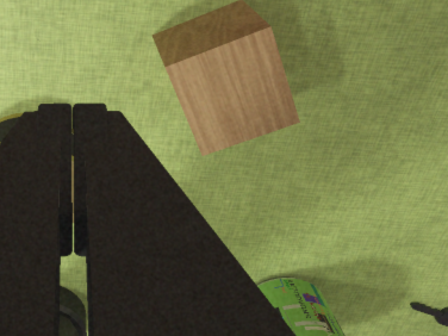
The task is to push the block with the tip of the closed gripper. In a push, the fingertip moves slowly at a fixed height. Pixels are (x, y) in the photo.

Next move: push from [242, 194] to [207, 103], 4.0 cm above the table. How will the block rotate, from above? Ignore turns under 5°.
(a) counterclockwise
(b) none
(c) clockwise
c
